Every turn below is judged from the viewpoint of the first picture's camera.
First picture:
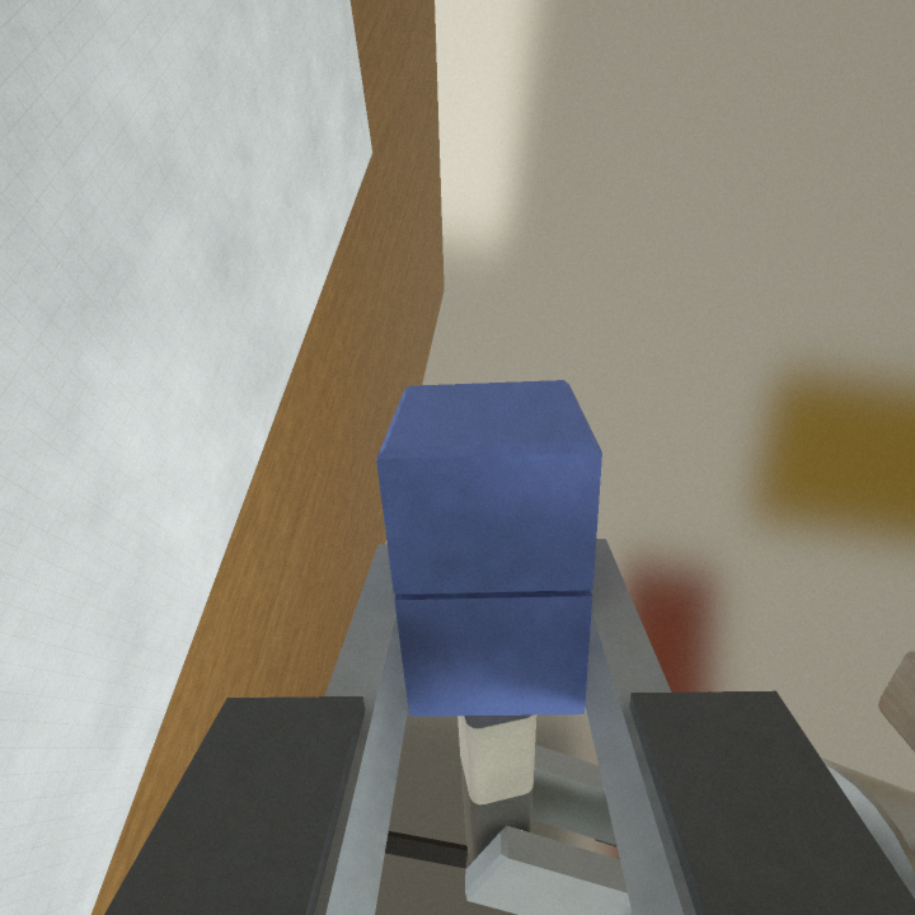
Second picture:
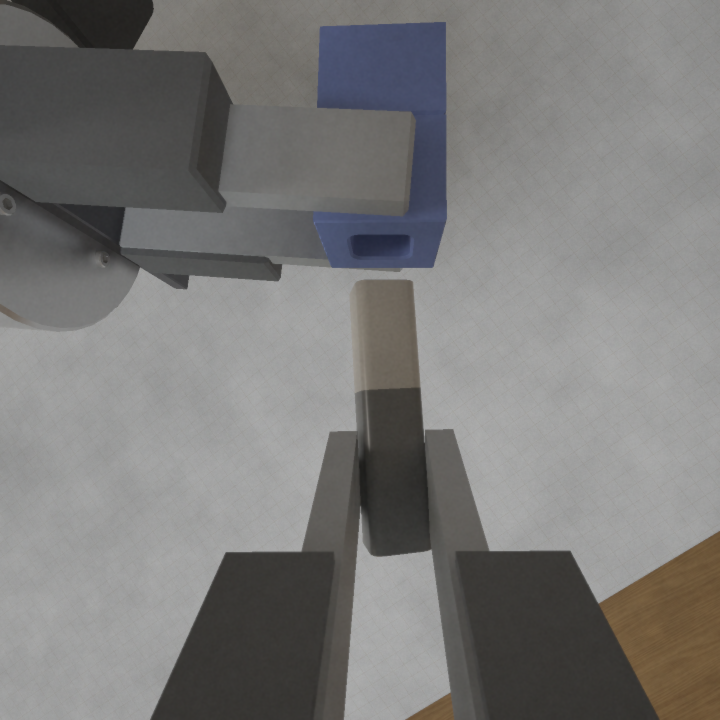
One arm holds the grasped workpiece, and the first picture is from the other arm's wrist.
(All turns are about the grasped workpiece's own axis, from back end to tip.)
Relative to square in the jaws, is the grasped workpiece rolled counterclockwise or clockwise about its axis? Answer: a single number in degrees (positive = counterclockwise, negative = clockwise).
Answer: 14
